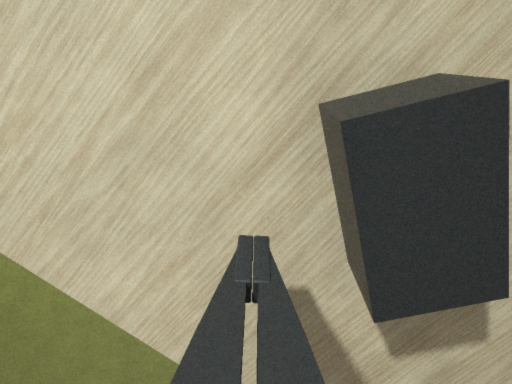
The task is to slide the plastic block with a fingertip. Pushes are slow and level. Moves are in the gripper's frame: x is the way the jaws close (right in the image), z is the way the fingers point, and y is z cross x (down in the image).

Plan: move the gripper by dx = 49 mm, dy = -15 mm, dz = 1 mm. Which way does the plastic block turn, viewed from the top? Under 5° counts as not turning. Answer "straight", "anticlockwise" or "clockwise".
straight

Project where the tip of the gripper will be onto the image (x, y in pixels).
[386, 213]

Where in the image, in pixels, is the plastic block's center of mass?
[407, 194]

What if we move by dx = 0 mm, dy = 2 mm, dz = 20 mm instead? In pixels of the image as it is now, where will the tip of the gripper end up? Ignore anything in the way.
[254, 223]

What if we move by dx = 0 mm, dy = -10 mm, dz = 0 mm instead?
[254, 221]

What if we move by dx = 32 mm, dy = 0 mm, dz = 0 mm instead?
[335, 247]
